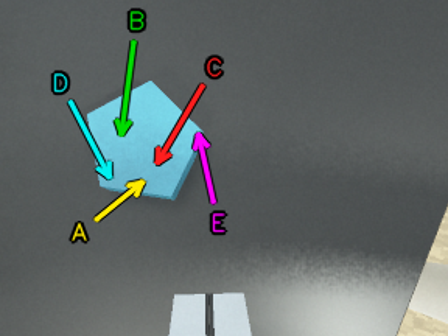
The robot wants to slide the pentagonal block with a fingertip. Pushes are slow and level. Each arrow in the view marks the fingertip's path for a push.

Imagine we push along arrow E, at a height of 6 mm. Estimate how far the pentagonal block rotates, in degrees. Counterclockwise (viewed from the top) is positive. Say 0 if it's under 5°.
26
